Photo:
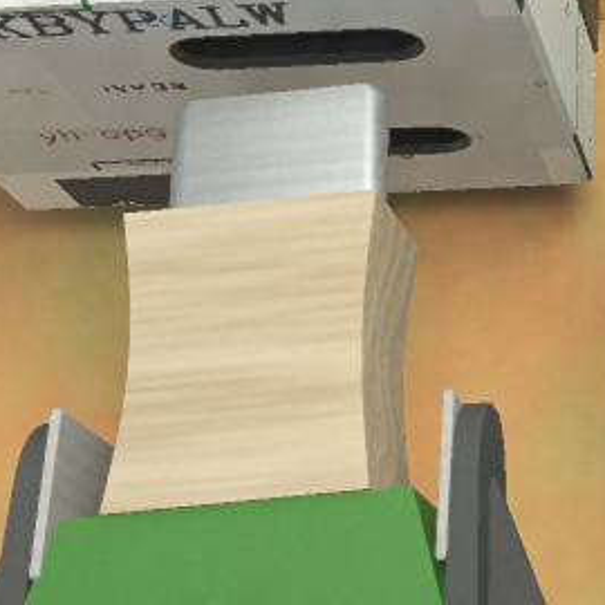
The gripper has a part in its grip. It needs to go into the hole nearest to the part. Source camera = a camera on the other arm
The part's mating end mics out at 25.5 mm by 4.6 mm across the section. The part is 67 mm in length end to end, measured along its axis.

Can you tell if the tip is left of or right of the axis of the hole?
Left

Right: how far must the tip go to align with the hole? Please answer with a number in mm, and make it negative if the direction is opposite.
1.2

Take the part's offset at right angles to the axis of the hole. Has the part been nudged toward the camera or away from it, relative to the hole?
Away from it

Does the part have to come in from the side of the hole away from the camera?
Yes

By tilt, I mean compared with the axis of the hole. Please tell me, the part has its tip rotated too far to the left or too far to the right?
Too far to the left.

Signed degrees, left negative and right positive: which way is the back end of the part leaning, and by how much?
+2°

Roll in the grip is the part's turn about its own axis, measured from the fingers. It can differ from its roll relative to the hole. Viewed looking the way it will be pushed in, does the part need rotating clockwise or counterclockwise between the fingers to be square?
clockwise

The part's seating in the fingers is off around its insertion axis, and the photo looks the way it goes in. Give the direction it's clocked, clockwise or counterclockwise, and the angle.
counterclockwise, 2°

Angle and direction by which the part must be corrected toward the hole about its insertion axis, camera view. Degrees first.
2° clockwise
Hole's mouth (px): (297, 49)
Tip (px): (282, 99)
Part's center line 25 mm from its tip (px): (273, 301)
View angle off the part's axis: 67 deg
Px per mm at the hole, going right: 8.6
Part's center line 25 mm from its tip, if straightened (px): (264, 301)
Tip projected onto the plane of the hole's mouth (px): (286, 54)
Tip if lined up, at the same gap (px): (293, 94)
